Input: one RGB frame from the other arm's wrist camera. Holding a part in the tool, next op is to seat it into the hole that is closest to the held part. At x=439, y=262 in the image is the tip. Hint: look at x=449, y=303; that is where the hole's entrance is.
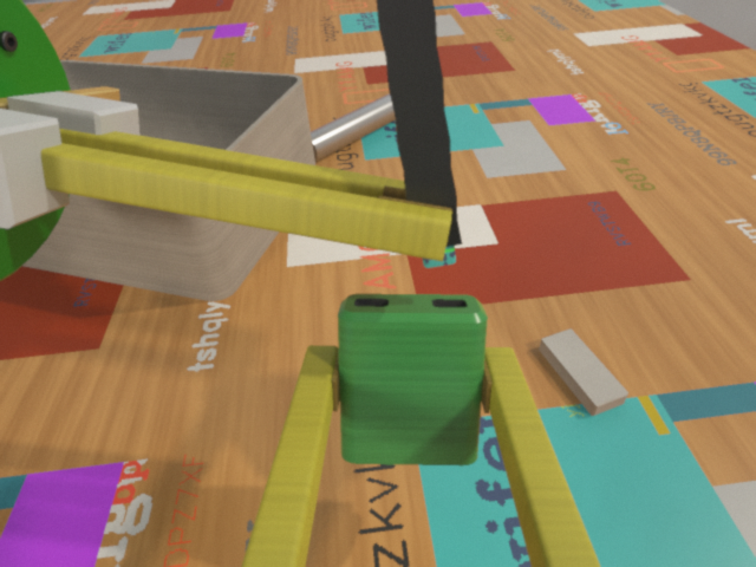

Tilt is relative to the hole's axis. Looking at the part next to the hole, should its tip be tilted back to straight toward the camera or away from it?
Its tip should be tilted back toward the camera.
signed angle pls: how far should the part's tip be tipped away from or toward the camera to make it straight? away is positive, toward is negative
-7°
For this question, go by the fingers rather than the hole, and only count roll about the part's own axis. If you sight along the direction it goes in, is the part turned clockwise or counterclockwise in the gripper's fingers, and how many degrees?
Counterclockwise, 9 degrees
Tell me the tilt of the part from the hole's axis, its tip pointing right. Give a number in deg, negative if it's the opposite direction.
+9
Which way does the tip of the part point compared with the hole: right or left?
Right
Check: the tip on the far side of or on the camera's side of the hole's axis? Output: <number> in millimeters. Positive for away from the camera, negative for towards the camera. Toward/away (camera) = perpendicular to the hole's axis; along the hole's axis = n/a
-1
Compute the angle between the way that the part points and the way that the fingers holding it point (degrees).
72 deg
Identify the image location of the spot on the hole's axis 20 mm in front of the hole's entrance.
x=453, y=225
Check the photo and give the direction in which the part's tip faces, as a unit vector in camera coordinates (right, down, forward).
[0.17, 0.90, 0.40]
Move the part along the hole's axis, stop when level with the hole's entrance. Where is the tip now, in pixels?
x=437, y=304
